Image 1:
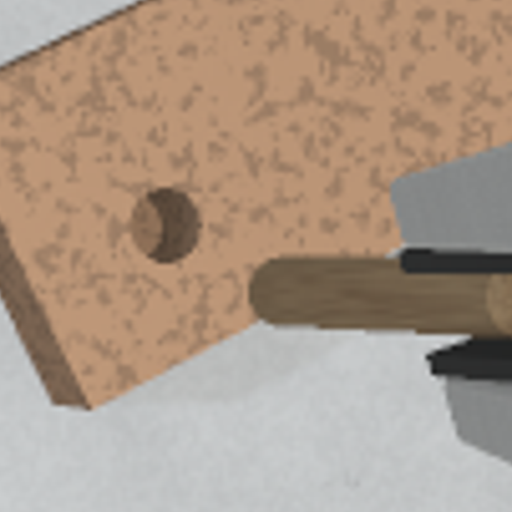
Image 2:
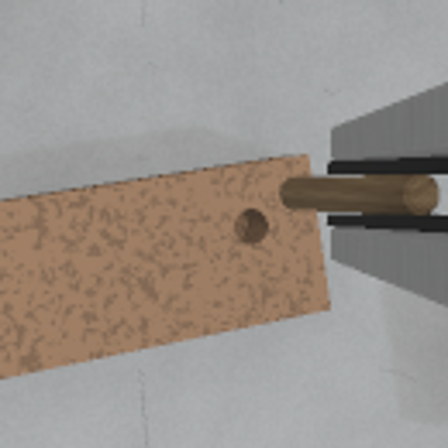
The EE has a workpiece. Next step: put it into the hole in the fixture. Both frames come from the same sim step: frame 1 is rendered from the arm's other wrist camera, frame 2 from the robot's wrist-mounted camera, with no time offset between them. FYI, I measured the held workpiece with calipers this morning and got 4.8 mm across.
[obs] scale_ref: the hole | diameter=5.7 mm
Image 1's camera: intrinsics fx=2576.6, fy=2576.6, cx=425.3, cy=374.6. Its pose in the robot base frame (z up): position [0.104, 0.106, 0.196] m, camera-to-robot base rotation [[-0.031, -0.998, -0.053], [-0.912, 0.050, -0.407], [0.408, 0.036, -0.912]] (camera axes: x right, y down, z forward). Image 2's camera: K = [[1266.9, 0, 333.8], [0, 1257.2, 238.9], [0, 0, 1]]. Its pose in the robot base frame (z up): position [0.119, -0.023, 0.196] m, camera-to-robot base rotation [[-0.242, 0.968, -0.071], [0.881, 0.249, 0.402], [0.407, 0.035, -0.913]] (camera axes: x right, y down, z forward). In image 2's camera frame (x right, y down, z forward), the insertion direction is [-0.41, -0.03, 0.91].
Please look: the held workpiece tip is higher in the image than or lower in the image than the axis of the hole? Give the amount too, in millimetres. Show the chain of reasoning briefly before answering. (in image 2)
Tip at (293,193), hole at (251,226)
Gap along the axis ≈ 18.4 mm
Pushed straight in, it lands at (248,193)
Its miss has a component of 33.1 px toward the top of the picture
Scale that way ≈ 6.38 px/mm
Offset = 33.1 / 6.38 = 5.2 mm
Final answer: 5.2 mm higher
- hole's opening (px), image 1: (165,225)
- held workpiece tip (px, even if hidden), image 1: (277,291)
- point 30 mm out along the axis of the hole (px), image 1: (312,217)
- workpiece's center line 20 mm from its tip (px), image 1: (391,293)
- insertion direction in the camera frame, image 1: [-0.41, -0.04, 0.91]
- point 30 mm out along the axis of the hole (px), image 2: (329,232)
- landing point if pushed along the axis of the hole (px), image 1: (190,290)
